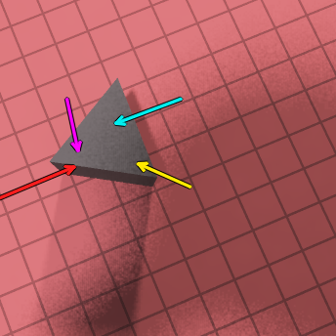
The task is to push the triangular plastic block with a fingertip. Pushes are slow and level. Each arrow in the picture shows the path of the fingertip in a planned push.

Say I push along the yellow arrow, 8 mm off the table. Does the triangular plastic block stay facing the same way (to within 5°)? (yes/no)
no
